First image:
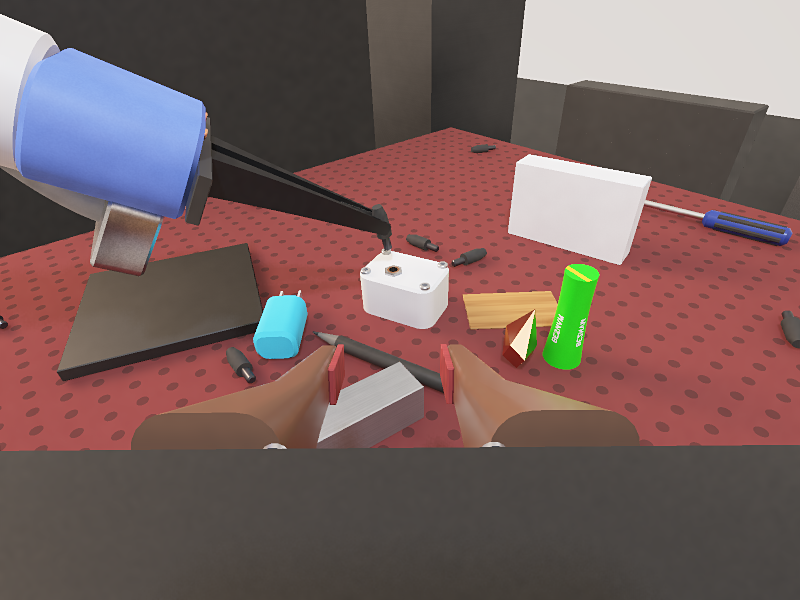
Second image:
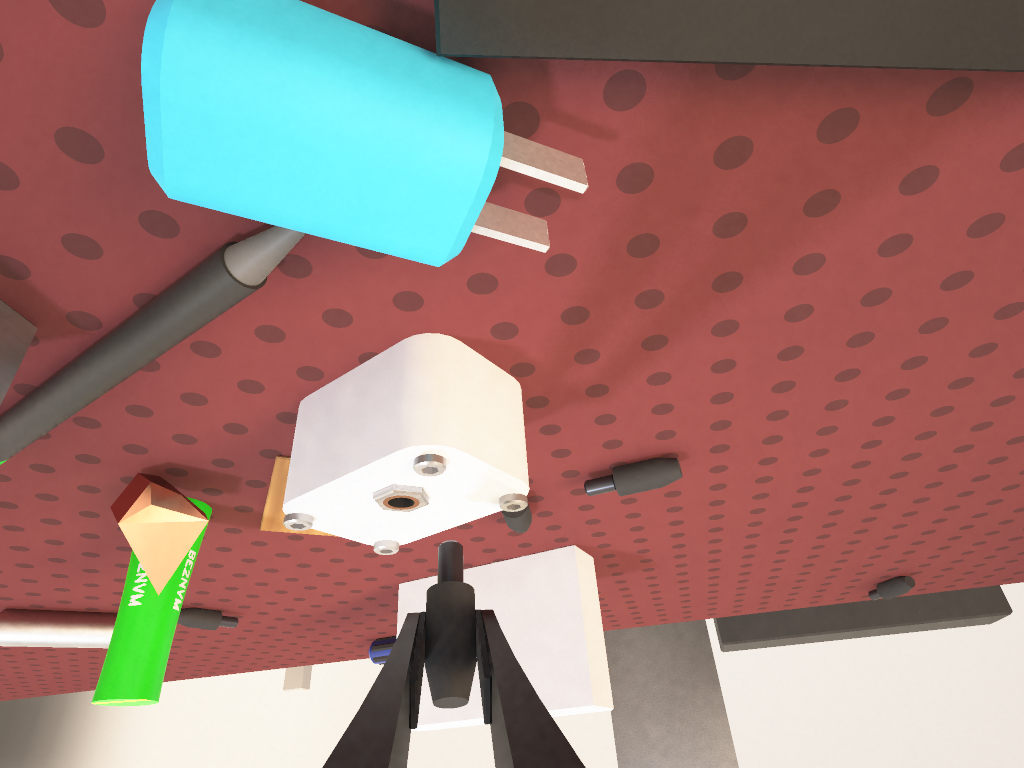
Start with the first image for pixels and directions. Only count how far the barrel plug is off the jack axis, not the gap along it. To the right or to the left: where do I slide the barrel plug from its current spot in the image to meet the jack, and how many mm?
To the right, 2.5 mm
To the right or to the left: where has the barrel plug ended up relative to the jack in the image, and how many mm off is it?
To the left, 2.5 mm
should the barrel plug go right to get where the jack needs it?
yes
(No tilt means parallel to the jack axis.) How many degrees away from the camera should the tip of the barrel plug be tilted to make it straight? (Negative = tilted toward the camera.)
-3°
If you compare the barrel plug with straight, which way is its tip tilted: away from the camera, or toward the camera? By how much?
Away from the camera, 3 degrees
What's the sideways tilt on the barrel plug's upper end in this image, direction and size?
Left, 10°
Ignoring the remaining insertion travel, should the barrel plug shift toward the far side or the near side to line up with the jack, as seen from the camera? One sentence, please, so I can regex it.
It should shift toward the near side.
